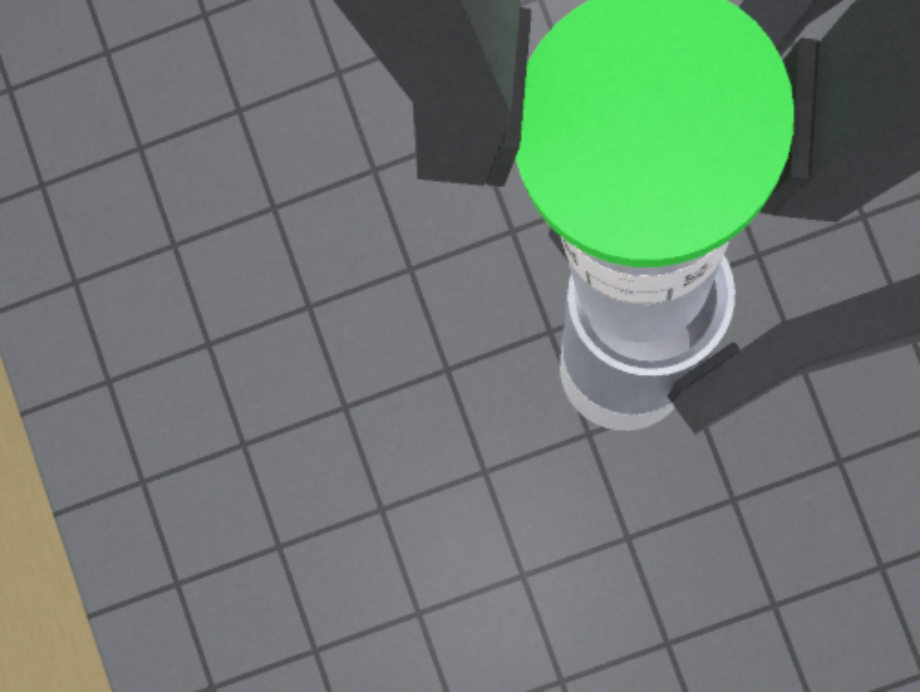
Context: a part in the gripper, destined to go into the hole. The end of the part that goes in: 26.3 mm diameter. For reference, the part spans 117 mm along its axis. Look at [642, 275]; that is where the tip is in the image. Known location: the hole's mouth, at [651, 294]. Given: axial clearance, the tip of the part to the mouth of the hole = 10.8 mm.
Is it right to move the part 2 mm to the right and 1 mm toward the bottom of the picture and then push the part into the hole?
Not yet. Swing the part's tail end 4° to the right and 5° toward the top of the picture, pivoting on its tip. Then make that move, and push it straight in.
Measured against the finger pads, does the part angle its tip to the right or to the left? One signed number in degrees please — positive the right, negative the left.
12
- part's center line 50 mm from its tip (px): [645, 228]
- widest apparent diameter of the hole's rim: 134 px
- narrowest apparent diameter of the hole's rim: 129 px
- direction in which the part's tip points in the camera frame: [0.16, 0.01, 0.99]
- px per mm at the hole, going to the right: 5.0
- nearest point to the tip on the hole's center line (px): [655, 281]
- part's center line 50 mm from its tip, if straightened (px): [667, 199]
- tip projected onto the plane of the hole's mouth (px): [638, 288]
